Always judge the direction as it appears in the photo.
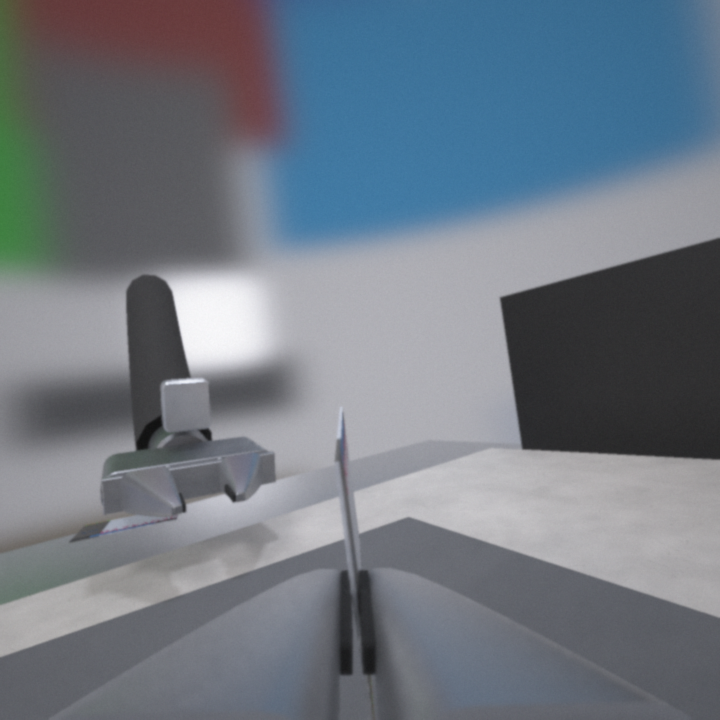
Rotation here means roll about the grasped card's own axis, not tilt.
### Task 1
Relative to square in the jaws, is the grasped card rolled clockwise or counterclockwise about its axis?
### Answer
Counterclockwise
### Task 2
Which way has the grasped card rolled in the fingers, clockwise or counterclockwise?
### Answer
Counterclockwise
